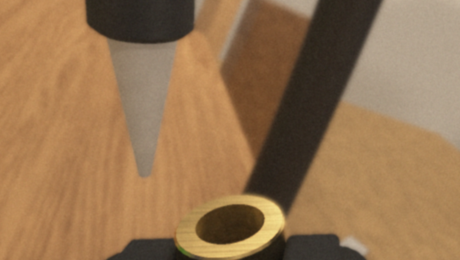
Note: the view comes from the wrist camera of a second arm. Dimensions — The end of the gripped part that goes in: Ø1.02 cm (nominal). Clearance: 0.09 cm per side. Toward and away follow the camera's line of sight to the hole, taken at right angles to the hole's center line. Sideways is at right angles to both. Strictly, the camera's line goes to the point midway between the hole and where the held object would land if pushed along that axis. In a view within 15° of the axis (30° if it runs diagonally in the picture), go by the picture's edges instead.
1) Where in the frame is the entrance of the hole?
[230, 222]
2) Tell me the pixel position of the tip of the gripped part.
[144, 174]
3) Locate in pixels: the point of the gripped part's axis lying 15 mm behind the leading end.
[143, 97]
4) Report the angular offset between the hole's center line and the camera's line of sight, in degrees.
56
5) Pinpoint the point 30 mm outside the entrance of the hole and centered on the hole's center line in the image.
[213, 56]
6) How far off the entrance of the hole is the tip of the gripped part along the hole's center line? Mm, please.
8 mm
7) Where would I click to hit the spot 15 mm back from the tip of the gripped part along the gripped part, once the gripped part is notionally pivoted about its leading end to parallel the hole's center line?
[131, 93]
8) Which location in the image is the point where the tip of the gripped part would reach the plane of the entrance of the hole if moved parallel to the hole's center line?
[151, 214]
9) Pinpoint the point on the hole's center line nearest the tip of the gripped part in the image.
[226, 180]
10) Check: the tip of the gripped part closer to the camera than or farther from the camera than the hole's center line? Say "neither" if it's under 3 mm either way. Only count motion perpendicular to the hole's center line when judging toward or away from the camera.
farther
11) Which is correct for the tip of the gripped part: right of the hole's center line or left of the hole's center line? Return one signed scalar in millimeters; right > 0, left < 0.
-13
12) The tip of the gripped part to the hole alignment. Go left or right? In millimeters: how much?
13 mm right
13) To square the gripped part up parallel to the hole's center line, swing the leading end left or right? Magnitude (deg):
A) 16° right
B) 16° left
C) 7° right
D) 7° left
C
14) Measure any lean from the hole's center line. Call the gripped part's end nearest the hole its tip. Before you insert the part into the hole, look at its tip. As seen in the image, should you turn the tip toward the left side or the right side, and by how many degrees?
The right side, 7 degrees
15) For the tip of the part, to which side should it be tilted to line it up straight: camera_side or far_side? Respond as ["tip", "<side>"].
["tip", "camera_side"]
